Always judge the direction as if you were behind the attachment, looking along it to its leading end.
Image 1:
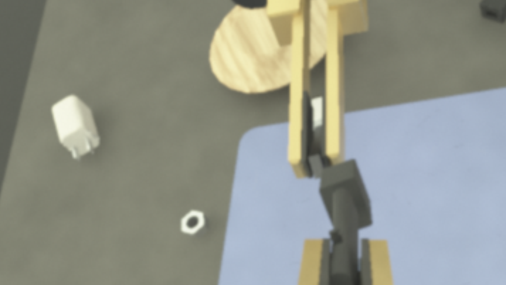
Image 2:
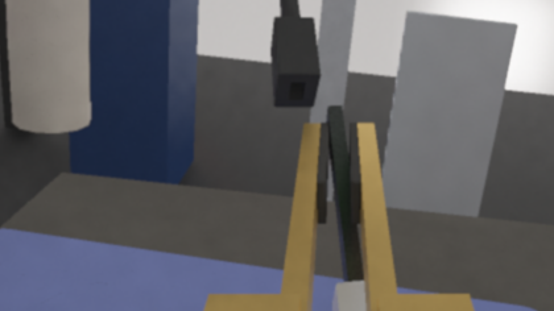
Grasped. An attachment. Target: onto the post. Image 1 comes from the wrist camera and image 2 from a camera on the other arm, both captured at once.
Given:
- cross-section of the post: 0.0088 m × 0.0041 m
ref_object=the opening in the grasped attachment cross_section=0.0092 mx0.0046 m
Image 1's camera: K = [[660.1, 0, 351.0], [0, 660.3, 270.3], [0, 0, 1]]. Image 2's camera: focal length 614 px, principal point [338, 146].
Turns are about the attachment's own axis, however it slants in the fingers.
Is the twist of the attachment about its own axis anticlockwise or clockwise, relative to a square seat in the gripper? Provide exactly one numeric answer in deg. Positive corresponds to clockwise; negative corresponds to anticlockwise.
-20.1
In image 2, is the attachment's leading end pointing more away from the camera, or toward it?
Toward
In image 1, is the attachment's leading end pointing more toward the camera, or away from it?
Away
